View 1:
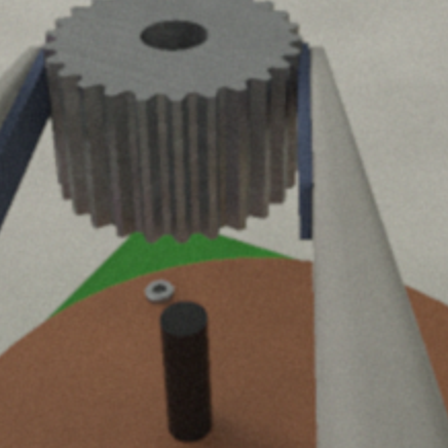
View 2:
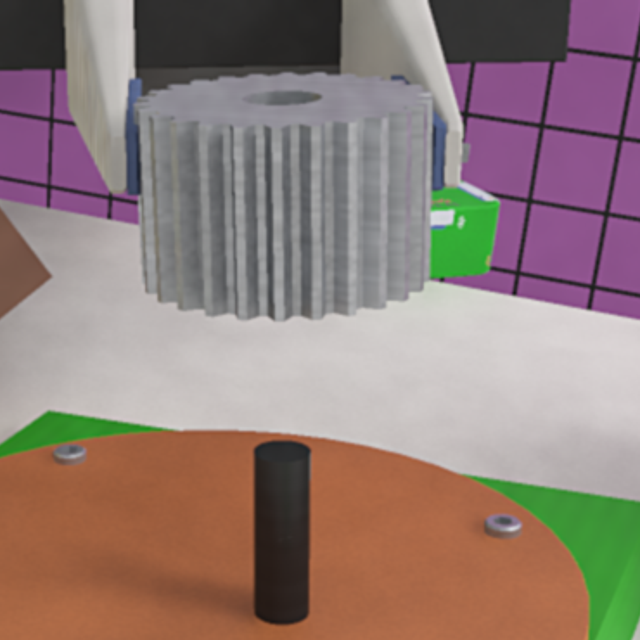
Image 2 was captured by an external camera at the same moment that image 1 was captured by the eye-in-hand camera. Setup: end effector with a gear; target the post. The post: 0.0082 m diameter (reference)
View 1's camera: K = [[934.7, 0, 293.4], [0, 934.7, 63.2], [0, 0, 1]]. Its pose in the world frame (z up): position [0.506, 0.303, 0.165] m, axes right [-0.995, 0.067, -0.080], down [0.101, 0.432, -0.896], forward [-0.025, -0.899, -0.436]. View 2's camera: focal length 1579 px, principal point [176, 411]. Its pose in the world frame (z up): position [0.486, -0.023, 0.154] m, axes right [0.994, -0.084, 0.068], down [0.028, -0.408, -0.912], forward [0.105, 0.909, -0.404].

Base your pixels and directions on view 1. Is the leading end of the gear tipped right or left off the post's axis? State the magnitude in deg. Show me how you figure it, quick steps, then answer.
Leading end at [179, 167]
20 mm back along its center line: [175, 57]
If it were straight, that would be at [172, 56]
The difference has a component of 2.3 px right
At about 6.72 px/mm, that's 2.3 / 6.72 = 0.3 mm
Its rear end leans asin(0.3 / 20) = 1° that way, so its leading end points left
So: 1° left

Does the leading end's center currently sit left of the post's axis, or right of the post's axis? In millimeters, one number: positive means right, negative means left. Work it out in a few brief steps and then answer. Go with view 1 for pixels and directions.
Leading end at [179, 167], post at [183, 317]
Gap along the axis ≈ 27.3 mm
Pushed straight on, it lands at [187, 296]
Its miss has a component of 5.0 px right
Scale that way ≈ 5.88 px/mm
Offset = 5.0 / 5.88 = 0.9 mm
So: 0.9

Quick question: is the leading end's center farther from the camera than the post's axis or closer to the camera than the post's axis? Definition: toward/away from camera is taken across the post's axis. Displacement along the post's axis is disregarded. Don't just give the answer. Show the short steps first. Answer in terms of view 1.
View 1: leading end at [179, 167], post at [183, 317]
View 2: leading end at [285, 276], post at [282, 451]
Let g be the gap along the axis, d the offset away from view 1's camera, and s the offset to the right in view 1
s ≈ 0.8 mm
In view 1 it looks 23.3 mm out along the axis: 0.73 g + 0.69 d = 23.3
In view 2 it looks 23.1 mm out along the axis: 0.92 g - 0.38 d - 0.09 s = 23.1
Solving: g = 27.2 mm, d = 5.0 mm
So: Farther
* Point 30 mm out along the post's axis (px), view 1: [174, 171]
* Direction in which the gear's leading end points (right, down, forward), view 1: [-0.03, 0.88, 0.48]
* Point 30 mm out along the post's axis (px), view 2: [282, 246]
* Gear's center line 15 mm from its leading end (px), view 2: [283, 165]
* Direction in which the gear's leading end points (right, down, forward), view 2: [0.04, 0.93, 0.37]
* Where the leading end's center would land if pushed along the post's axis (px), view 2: [284, 465]

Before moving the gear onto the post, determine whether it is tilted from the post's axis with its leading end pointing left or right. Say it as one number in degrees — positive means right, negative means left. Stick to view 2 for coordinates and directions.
1

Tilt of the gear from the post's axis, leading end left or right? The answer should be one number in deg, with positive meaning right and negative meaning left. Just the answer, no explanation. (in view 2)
1
